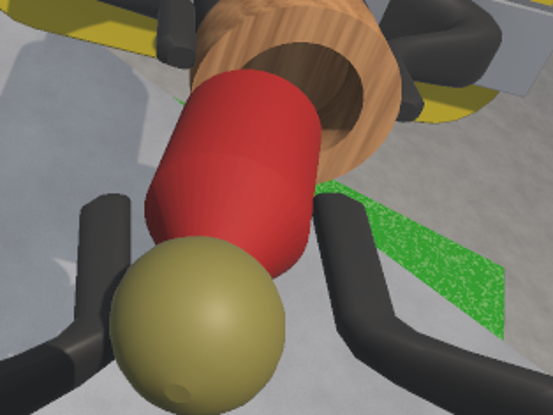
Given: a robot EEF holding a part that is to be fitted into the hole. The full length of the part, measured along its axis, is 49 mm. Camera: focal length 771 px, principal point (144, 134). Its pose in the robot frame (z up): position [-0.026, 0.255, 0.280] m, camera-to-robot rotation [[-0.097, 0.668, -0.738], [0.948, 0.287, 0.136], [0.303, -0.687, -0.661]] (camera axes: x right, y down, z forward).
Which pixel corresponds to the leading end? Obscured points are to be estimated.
(249, 130)
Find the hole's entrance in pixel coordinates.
(294, 103)
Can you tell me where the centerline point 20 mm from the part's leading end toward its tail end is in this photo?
(227, 211)
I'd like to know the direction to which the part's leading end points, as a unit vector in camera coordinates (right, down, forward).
[0.25, -0.53, 0.81]
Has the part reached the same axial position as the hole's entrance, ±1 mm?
no
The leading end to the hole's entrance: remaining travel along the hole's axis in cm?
0.9 cm
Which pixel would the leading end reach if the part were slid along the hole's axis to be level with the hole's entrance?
(245, 101)
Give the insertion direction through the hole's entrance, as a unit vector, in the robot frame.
[-0.98, 0.00, -0.18]
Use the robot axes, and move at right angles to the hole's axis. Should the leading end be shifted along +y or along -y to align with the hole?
+y
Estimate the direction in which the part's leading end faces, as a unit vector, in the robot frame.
[-0.97, 0.20, -0.10]
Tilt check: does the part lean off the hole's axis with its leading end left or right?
right
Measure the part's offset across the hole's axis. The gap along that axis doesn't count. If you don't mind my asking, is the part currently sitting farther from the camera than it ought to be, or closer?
closer
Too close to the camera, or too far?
Too close.
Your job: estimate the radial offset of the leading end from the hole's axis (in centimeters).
0.8 cm
